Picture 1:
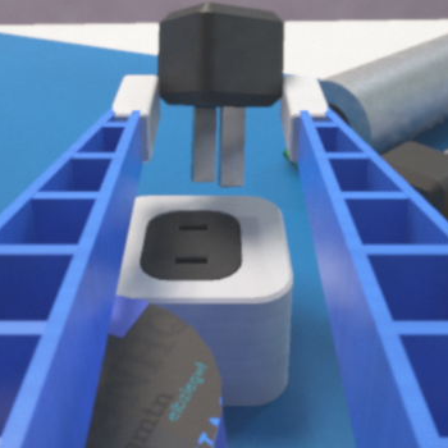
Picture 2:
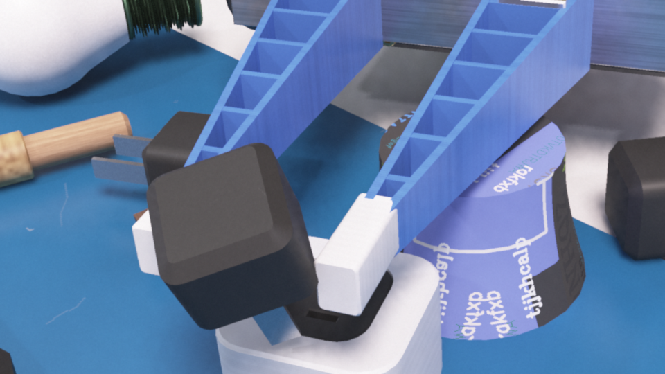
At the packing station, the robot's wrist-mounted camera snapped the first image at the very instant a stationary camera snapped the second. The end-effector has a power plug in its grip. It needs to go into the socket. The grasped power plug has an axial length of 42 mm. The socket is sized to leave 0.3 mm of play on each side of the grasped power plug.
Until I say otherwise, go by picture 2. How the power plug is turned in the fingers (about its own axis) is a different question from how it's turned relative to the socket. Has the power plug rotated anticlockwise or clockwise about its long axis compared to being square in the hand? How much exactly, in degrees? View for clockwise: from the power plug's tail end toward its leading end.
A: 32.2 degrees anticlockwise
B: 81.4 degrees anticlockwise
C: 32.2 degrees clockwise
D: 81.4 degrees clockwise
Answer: A
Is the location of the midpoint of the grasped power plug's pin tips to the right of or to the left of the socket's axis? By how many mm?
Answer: 11.5 mm left
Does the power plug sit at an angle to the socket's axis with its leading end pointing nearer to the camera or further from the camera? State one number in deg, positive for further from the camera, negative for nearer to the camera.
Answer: 20.7
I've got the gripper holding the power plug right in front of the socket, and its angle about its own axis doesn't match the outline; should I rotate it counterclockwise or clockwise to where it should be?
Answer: Rotate it 31.9° clockwise.
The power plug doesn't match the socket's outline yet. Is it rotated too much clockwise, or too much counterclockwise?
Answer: It's rotated too much counterclockwise.
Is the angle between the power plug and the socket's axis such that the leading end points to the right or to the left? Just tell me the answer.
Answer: Right
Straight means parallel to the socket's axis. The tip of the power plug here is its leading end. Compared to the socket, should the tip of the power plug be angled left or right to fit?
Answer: Left.
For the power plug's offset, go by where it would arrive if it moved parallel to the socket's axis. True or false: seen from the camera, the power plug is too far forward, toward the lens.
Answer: True
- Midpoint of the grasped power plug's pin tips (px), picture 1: (216, 184)
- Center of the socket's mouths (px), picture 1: (192, 242)
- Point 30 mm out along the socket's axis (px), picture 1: (190, 118)
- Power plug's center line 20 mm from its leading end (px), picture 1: (218, 101)
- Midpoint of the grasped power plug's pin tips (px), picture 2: (280, 311)
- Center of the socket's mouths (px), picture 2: (333, 296)
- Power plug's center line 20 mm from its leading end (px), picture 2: (250, 264)
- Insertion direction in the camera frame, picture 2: [0.08, 0.83, 0.55]
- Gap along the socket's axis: 6.5 mm
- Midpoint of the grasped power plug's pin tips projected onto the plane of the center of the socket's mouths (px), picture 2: (283, 335)
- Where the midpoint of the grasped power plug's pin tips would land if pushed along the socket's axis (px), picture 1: (216, 207)
